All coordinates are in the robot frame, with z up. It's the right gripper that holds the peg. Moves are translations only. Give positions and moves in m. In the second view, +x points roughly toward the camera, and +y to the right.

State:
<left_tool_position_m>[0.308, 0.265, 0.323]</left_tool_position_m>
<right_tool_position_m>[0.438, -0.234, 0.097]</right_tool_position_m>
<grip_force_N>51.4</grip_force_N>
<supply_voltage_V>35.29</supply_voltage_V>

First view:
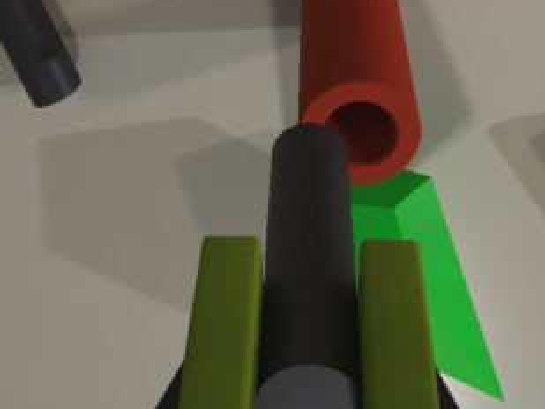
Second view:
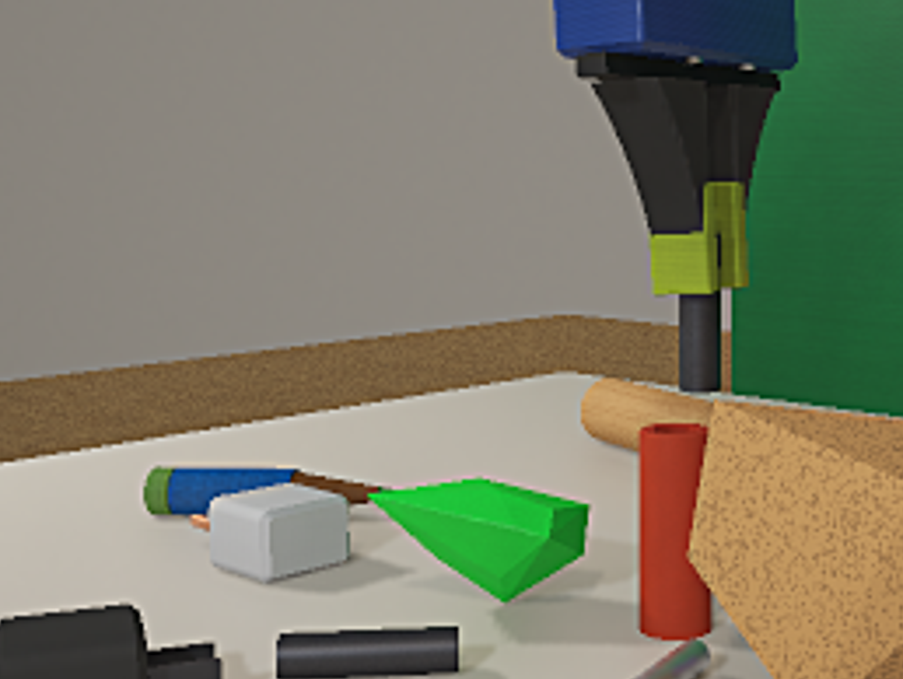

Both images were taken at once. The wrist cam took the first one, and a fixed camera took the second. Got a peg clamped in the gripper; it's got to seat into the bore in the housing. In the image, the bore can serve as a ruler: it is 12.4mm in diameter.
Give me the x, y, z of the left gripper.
[0.308, 0.265, 0.323]
